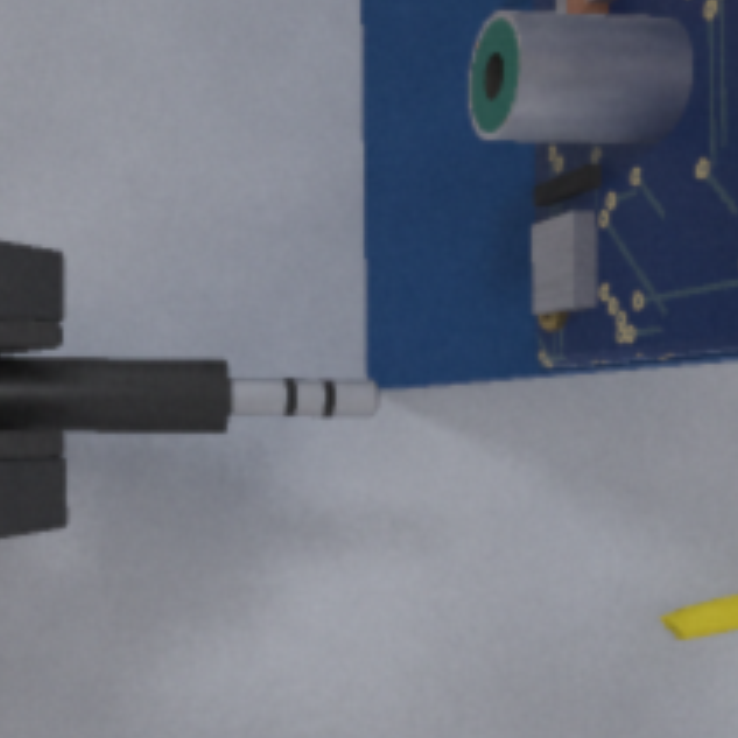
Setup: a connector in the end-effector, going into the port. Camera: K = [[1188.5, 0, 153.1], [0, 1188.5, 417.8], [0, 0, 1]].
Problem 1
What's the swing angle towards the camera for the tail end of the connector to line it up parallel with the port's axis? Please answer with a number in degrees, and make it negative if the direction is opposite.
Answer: +4.3
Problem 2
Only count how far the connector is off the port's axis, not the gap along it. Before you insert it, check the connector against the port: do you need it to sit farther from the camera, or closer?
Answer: Closer
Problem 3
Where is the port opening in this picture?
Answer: [494, 76]
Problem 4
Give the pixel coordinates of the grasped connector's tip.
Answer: [376, 398]
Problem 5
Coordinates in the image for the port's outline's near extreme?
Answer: [504, 73]
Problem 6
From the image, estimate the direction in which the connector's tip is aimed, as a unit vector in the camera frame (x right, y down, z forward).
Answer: [1.00, 0.01, 0.08]
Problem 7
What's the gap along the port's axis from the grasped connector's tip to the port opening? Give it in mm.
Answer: 8 mm
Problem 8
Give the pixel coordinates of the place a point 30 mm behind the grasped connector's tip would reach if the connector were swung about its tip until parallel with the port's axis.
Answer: [48, 402]
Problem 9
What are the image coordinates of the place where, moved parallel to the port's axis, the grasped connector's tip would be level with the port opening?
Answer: [456, 397]
